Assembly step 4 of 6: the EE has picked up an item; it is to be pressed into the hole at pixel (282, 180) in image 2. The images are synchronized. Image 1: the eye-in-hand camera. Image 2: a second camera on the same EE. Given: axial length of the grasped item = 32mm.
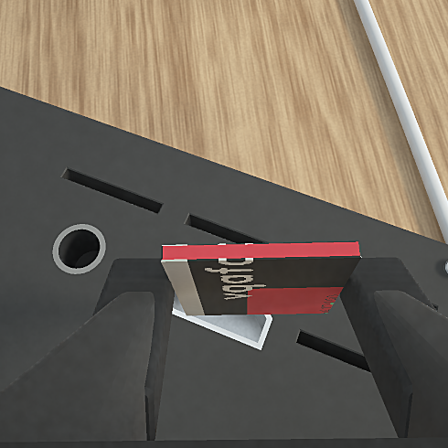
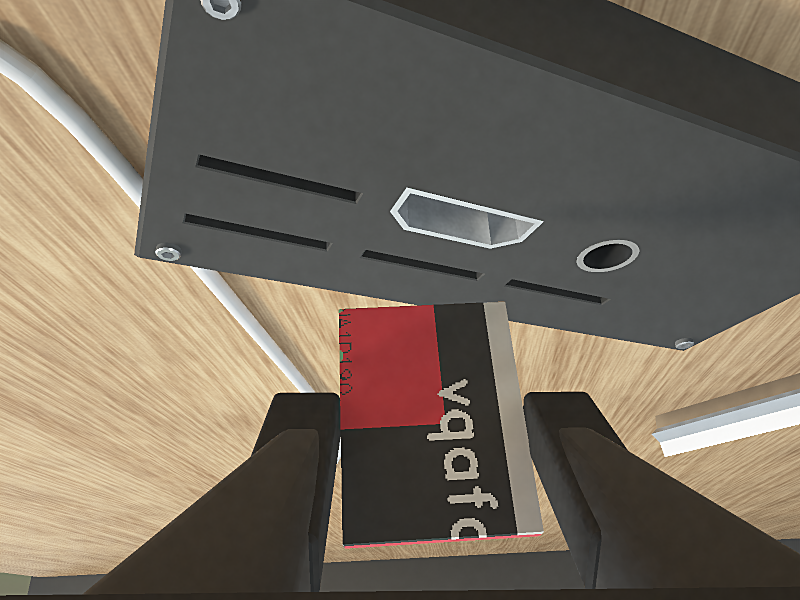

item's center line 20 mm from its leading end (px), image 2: [434, 443]
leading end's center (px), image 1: [256, 308]
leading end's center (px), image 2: [421, 308]
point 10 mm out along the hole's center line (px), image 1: [368, 350]
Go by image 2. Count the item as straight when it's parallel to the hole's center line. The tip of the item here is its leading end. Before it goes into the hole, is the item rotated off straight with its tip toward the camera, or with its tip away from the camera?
It's rotated with its tip away from the camera.
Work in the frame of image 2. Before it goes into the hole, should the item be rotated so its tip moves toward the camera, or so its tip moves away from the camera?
It should be rotated so its tip moves toward the camera.
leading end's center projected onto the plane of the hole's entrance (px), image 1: [253, 332]
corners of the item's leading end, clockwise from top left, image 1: [186, 303], [326, 301], [327, 313], [186, 316]
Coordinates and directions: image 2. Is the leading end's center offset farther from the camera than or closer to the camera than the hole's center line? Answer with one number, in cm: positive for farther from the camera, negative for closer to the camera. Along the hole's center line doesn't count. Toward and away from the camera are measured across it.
0.46
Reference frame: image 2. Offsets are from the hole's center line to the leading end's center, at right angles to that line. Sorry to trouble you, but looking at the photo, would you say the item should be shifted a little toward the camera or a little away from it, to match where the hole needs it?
toward
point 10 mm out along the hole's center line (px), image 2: [278, 236]
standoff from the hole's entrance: 1.93 cm
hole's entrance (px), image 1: [357, 360]
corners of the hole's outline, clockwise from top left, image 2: [199, 155], [361, 193], [355, 202], [197, 166]
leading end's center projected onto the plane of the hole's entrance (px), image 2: [415, 200]
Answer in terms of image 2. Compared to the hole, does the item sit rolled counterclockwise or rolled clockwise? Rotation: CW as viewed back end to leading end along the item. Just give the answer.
counterclockwise
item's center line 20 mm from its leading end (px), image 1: [258, 277]
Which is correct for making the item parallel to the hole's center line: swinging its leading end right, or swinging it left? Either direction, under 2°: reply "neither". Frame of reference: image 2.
neither
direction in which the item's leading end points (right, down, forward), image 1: [0.03, 0.43, 0.90]
